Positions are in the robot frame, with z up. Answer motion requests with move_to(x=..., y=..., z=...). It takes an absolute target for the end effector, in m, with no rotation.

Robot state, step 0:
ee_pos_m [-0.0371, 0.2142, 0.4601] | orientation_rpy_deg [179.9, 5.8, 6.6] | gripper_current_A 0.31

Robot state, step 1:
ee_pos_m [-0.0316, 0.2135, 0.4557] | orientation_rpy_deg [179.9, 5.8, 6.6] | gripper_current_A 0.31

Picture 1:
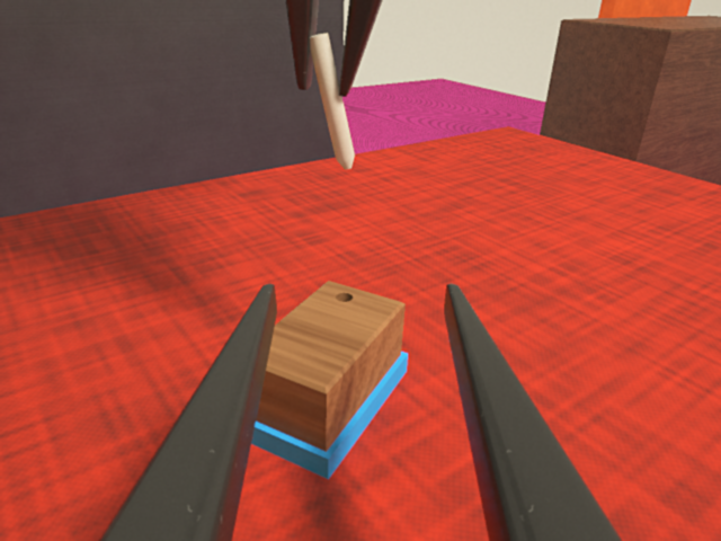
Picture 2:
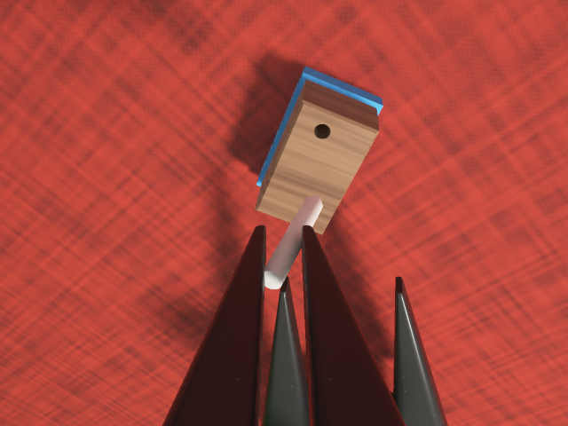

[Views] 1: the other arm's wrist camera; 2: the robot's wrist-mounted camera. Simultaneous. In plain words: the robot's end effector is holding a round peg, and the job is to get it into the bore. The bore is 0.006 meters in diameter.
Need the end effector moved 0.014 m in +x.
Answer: move_to(x=-0.0176, y=0.2135, z=0.4557)

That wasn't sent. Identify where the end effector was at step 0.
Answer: [-0.0371, 0.2142, 0.4601]

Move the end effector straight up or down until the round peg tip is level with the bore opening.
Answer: move_to(x=-0.0316, y=0.2135, z=0.4108)
